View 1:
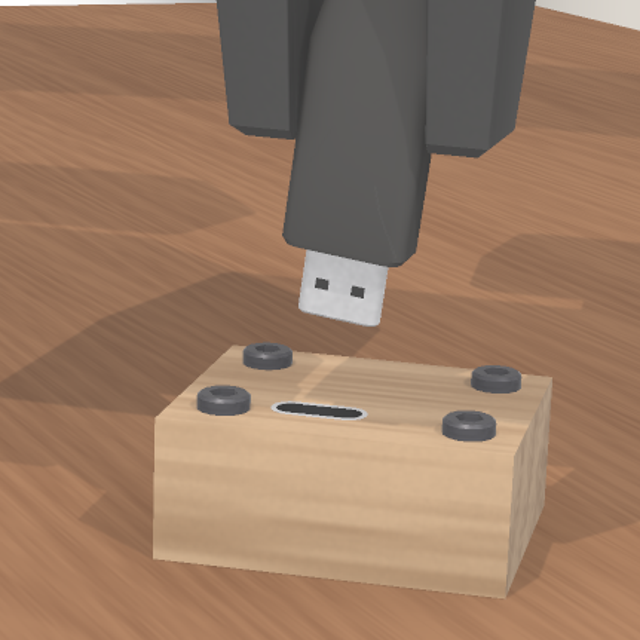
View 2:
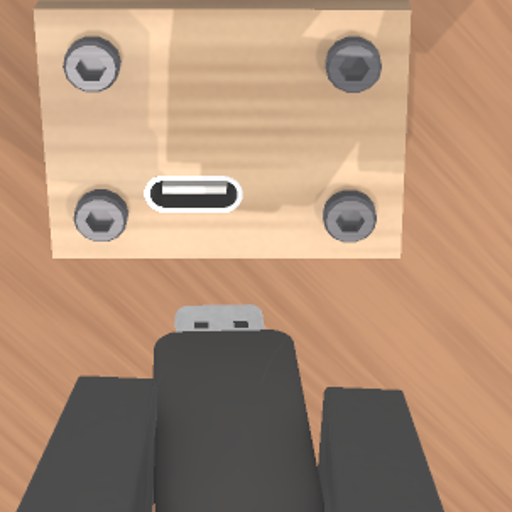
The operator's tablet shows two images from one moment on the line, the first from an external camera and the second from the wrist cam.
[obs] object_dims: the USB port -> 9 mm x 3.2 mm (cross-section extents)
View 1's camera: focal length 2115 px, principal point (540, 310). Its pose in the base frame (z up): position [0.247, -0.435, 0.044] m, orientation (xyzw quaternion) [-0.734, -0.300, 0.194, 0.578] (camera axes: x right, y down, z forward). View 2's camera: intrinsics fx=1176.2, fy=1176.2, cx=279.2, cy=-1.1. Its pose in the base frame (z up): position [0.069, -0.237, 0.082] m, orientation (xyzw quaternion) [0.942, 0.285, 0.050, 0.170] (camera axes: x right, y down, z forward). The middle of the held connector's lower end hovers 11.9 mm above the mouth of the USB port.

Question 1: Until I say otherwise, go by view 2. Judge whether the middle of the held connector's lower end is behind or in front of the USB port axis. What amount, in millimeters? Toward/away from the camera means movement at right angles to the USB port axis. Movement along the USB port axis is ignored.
behind, 5.8 mm

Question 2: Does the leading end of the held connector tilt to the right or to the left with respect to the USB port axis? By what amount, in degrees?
left, 6 degrees

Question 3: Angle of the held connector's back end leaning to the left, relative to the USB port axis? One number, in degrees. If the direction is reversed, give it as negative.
-6

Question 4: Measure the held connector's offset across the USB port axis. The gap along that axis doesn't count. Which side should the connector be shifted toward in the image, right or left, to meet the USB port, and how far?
Left, 3.8 mm

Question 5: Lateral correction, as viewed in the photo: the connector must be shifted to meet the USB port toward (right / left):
Left

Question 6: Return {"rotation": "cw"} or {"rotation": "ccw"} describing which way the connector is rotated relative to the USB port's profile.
{"rotation": "cw"}

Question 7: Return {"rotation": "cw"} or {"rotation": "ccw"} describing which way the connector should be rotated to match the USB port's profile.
{"rotation": "ccw"}

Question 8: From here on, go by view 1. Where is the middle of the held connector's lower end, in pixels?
(338, 317)

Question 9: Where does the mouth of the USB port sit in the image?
(319, 410)

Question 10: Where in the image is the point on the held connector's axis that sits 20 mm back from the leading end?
(368, 120)

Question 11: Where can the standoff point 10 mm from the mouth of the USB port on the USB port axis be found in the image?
(322, 317)

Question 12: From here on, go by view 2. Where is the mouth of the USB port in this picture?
(193, 193)

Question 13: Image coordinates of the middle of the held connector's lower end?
(218, 314)

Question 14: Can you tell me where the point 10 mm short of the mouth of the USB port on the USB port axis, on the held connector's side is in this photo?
(186, 247)

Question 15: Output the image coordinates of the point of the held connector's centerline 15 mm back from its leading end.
(229, 423)

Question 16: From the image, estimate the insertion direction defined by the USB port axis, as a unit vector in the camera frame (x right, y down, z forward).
[0.00, -0.35, 0.94]

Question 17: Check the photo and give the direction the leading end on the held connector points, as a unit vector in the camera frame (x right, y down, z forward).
[-0.11, -0.35, 0.93]

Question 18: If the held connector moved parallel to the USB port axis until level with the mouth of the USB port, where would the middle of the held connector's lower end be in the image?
(224, 246)

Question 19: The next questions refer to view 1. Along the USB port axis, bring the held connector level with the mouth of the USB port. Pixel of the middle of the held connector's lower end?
(334, 432)

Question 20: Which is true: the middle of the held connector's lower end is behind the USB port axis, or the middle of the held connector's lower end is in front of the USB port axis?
in front

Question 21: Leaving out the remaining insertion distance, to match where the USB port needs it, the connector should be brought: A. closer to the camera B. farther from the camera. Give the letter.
B
